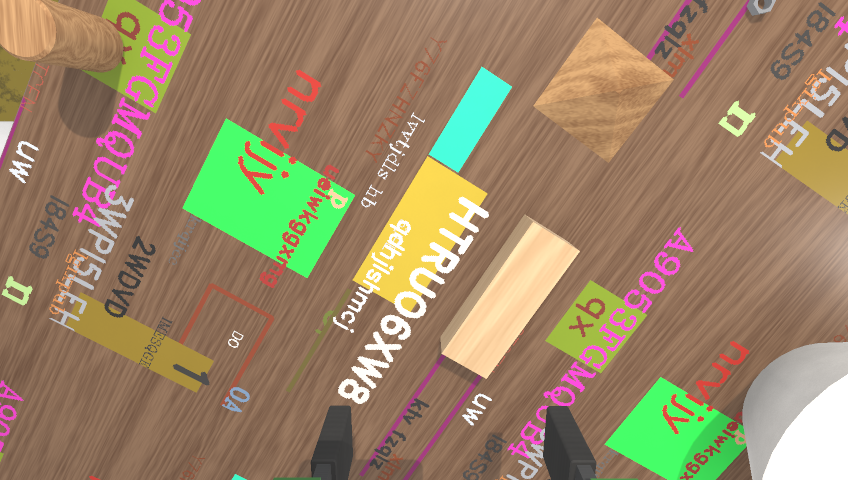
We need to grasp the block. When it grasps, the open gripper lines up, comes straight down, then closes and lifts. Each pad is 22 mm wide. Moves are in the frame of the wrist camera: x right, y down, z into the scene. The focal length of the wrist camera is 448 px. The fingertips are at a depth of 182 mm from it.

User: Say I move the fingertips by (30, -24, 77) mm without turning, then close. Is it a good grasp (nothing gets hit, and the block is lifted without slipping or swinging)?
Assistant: Yes

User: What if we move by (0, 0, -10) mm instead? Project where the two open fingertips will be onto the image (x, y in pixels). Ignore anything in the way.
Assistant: (347, 442) and (551, 443)

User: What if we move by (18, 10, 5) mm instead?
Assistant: (396, 451) and (583, 451)
